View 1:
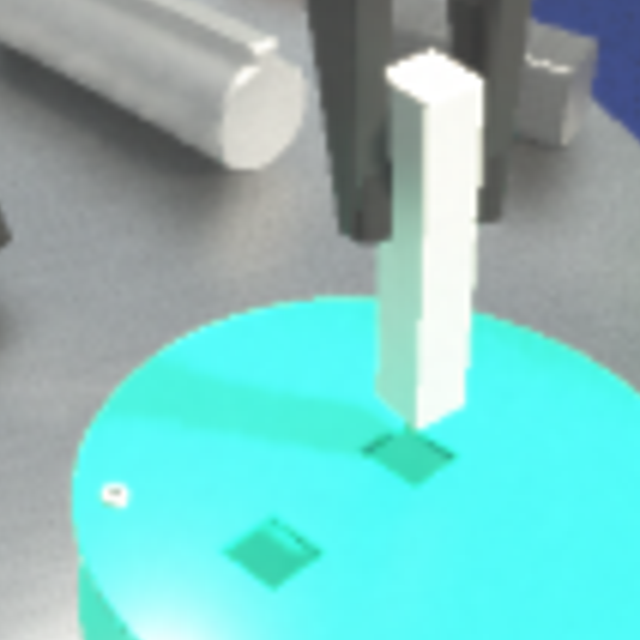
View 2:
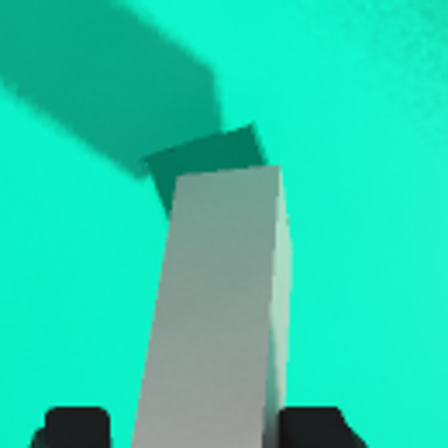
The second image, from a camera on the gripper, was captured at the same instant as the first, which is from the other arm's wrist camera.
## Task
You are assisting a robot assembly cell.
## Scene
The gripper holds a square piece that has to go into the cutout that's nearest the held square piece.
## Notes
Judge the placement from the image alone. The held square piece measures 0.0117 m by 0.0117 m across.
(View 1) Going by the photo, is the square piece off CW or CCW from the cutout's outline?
It's off 10.0° CW.
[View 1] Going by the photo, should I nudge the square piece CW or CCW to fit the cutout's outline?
Nudge it 10.0° CCW.
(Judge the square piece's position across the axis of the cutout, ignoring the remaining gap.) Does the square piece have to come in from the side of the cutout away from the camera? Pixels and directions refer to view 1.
Yes
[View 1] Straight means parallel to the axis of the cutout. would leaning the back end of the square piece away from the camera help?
yes
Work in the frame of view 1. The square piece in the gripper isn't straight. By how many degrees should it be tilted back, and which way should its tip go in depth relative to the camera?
5.2°, tip toward the camera
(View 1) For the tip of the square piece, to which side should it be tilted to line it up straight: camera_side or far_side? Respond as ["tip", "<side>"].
["tip", "camera_side"]
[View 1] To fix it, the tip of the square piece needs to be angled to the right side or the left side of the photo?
It needs to be angled to the left side.
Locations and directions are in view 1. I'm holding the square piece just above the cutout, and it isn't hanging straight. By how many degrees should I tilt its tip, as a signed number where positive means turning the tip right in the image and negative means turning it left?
-4.0°
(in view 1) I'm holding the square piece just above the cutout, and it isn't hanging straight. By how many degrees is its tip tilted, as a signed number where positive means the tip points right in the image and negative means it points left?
4.0°
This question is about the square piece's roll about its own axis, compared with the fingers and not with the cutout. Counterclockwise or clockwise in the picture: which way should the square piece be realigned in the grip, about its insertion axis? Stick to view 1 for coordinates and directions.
clockwise
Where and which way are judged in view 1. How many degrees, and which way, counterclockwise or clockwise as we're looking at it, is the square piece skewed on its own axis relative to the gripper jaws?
10.7 degrees counterclockwise
